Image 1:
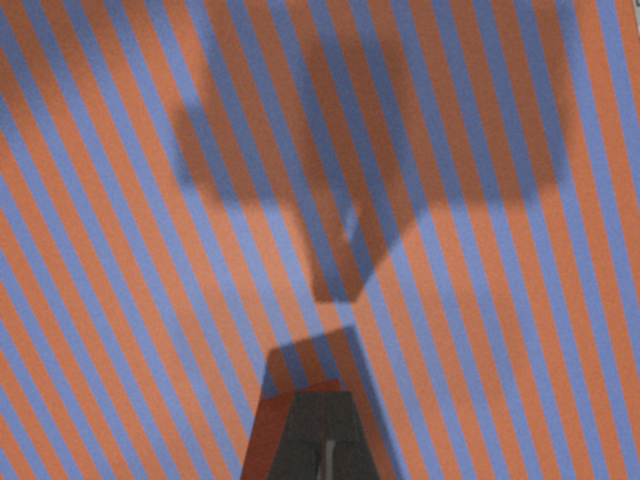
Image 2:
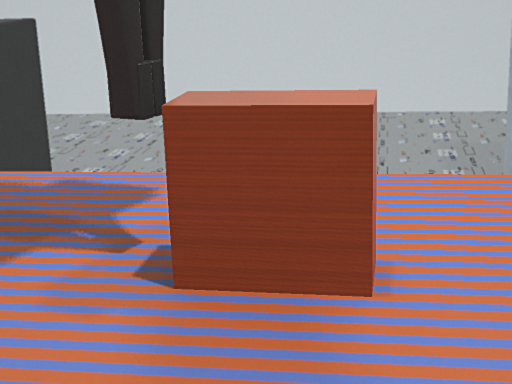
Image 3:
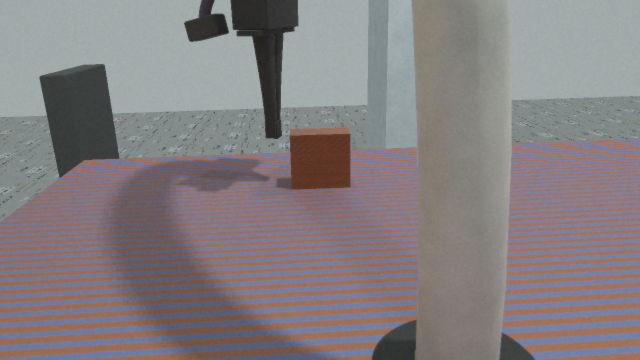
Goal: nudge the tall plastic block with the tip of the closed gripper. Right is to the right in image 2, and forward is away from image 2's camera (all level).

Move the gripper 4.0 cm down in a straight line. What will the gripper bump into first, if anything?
Nothing
